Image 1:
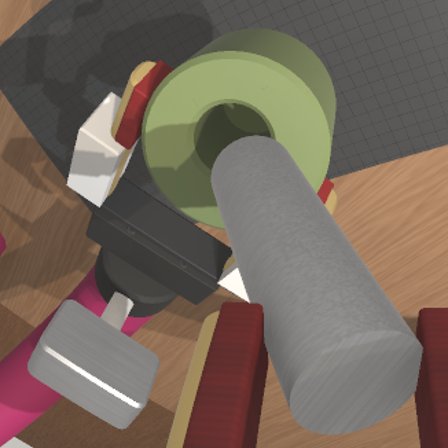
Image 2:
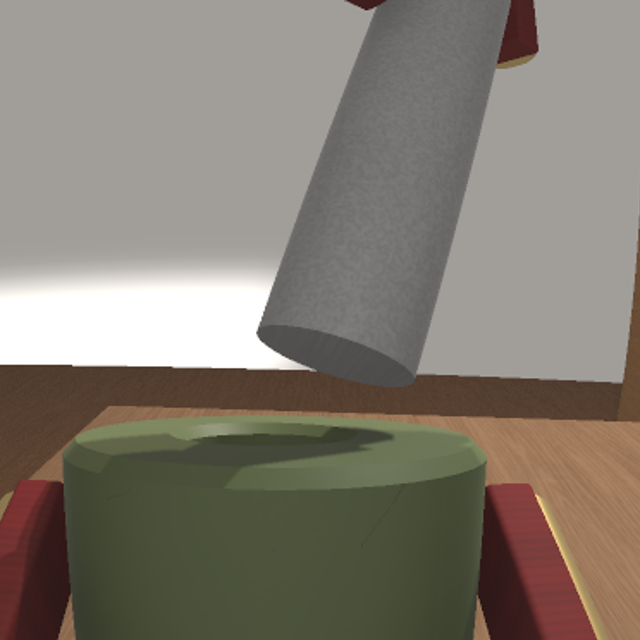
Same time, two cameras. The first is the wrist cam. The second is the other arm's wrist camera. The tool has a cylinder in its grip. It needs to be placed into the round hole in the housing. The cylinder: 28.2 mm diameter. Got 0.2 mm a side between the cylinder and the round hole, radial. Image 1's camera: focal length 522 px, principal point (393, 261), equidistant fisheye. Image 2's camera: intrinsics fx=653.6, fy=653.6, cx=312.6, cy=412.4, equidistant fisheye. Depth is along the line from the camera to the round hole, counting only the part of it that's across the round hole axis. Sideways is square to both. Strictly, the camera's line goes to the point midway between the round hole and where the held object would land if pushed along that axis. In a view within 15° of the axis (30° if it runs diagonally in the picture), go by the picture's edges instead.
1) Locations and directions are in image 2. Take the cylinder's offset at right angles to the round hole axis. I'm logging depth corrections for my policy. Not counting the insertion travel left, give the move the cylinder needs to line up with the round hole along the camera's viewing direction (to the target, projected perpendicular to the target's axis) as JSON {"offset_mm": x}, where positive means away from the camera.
{"offset_mm": -1.4}
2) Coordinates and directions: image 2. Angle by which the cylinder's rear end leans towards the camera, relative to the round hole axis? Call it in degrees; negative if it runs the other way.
-14
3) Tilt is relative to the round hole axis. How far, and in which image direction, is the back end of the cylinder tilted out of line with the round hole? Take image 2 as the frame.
17° to the right
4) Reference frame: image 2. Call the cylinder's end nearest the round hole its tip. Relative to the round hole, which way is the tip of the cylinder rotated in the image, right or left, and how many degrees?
Left, 17 degrees
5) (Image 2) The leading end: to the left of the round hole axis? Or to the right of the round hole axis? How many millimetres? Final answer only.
Right, 11.7 mm
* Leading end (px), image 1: (252, 175)
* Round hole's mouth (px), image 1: (230, 143)
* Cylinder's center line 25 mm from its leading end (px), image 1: (269, 210)
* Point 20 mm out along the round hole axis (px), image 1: (217, 166)
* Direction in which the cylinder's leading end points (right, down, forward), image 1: [-0.42, -0.54, 0.73]
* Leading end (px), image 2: (334, 358)
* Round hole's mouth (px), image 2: (265, 432)
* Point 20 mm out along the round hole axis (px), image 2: (266, 314)
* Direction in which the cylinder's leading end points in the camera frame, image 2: [-0.30, 0.94, -0.15]
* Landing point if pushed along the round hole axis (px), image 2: (333, 432)
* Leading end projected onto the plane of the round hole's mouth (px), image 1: (259, 160)
